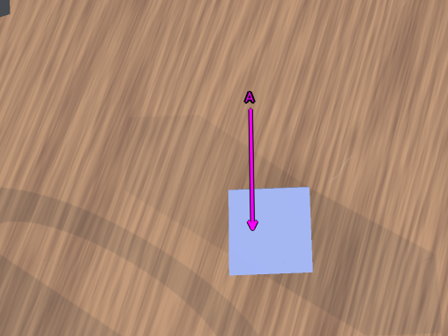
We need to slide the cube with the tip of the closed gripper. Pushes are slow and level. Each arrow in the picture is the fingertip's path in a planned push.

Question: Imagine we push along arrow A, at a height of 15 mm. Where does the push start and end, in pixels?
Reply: From (250, 109) to (252, 228)

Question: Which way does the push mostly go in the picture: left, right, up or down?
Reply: down

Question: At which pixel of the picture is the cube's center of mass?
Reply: (272, 226)

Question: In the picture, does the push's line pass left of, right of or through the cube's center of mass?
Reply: Left of it

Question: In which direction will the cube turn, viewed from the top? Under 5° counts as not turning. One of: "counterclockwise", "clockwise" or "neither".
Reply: counterclockwise
